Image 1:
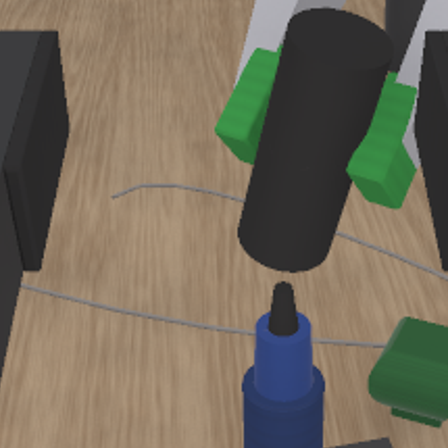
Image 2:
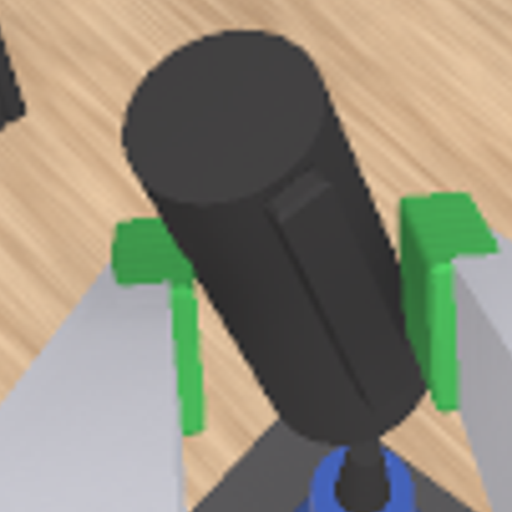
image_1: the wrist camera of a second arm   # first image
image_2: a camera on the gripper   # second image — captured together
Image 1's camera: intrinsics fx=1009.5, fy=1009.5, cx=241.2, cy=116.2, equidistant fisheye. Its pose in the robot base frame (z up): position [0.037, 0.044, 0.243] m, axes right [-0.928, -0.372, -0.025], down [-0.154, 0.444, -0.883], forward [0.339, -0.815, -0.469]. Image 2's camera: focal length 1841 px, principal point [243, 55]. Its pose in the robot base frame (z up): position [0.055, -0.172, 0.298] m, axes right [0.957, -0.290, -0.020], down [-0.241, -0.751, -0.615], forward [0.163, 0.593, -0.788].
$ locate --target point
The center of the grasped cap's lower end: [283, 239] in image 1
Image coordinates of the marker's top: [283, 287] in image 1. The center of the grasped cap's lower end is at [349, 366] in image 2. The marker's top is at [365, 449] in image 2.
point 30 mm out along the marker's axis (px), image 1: [282, 147]
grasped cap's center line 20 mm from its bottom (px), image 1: [308, 153]
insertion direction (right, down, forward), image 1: [0.02, 0.88, 0.47]
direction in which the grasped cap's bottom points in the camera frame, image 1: [-0.18, 0.78, 0.60]
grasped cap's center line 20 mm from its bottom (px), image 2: [296, 261]
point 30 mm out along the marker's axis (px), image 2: [376, 297]
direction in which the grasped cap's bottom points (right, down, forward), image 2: [0.28, 0.59, 0.76]
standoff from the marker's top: 13.0 mm
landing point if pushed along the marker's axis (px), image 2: [346, 428]
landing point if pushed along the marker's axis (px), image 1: [283, 297]
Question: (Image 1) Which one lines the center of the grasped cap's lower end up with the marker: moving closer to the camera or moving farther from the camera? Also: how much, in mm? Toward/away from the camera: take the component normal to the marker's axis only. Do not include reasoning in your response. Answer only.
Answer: 3.0 mm farther
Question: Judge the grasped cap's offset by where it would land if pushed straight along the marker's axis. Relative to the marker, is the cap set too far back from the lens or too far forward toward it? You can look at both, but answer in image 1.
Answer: Too far forward toward the lens, 3.0 mm.
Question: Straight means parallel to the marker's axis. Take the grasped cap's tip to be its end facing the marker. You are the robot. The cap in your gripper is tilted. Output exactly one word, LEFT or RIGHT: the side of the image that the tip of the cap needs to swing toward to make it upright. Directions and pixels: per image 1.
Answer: RIGHT
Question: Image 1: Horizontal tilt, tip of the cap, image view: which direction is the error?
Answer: Left
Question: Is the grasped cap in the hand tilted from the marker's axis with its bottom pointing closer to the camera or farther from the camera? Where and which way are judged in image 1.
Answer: farther
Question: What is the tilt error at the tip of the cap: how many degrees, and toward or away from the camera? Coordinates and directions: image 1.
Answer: 8.9° away from the camera
